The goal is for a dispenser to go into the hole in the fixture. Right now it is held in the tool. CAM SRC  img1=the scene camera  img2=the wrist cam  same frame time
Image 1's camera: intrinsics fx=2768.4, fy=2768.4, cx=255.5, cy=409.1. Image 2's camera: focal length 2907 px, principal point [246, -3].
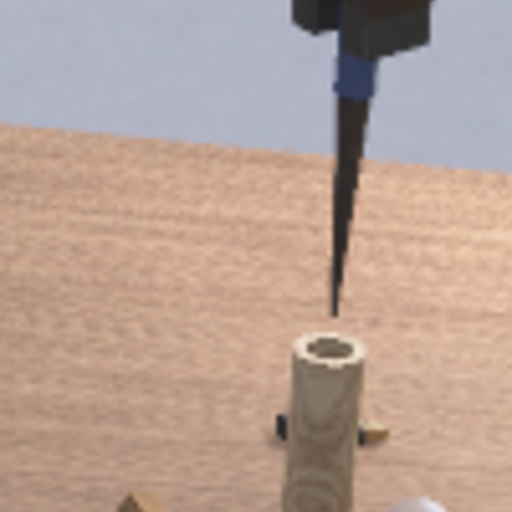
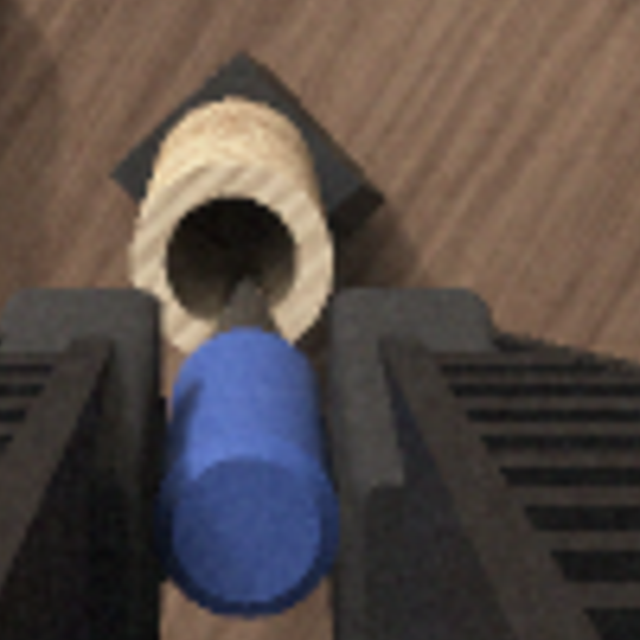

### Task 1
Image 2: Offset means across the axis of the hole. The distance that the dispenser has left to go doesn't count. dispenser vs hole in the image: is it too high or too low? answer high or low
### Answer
low
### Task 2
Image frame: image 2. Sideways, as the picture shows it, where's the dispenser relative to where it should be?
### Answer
Too far right
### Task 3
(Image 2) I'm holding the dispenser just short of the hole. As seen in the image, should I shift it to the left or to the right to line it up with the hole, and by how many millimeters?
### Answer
To the left, 1.2 mm
